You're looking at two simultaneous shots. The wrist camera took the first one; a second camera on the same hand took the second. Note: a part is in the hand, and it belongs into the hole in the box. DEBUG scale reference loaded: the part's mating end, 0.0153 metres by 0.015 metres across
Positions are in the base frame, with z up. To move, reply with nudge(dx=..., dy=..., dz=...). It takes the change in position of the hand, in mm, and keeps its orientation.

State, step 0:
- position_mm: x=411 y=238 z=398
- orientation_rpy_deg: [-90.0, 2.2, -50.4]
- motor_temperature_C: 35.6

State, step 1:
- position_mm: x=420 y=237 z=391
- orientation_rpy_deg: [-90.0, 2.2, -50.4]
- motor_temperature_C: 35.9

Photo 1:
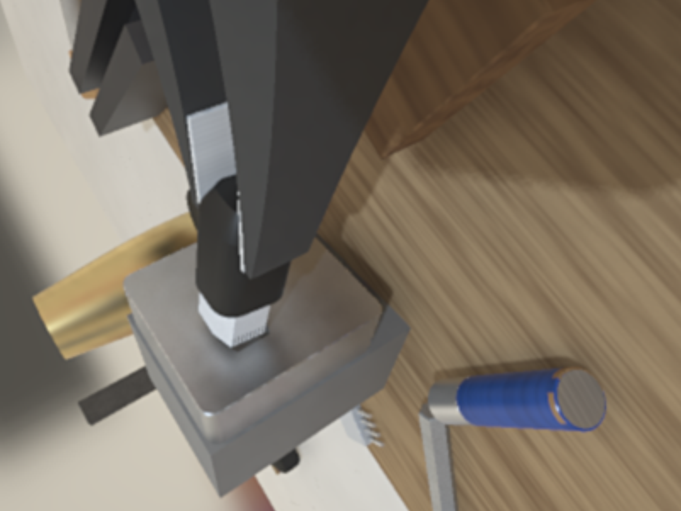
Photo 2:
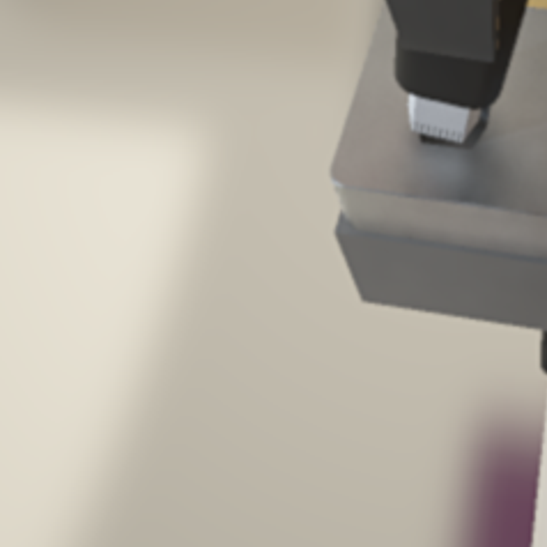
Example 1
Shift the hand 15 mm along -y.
nudge(dx=0, dy=-15, dz=0)

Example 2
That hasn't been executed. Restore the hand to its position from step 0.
nudge(dx=-9, dy=1, dz=7)
